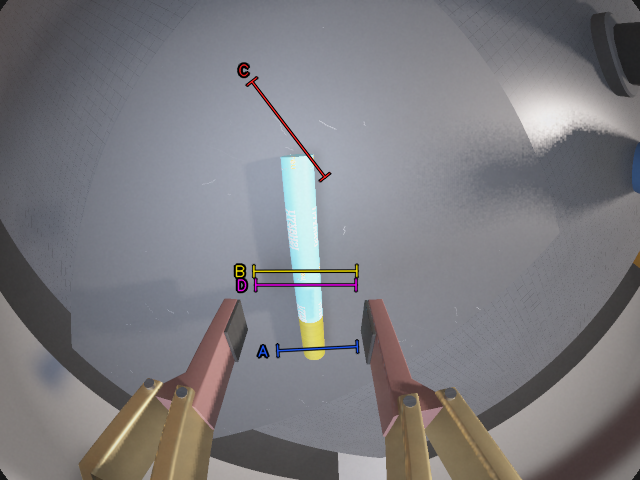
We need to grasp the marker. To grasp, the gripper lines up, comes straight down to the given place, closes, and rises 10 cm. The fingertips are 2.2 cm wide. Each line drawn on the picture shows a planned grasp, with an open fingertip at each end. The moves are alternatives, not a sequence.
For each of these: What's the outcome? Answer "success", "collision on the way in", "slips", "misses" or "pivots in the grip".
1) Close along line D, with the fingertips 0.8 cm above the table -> success
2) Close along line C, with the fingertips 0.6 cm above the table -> collision on the way in
